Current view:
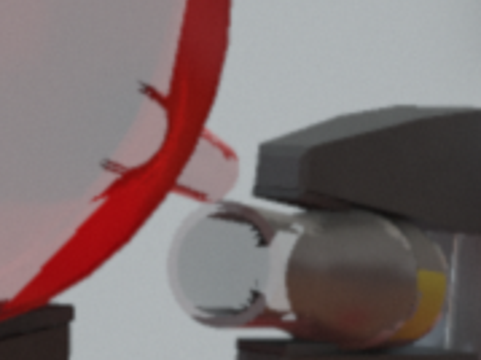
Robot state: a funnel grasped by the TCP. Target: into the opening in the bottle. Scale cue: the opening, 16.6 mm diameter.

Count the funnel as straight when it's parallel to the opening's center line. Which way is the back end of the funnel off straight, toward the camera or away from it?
Toward the camera, by 3°.

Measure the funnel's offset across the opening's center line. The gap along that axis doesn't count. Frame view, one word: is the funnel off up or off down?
up

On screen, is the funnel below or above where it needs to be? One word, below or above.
above

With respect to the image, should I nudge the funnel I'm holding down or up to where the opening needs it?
down

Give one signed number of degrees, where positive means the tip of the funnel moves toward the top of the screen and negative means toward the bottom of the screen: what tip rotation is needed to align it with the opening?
6
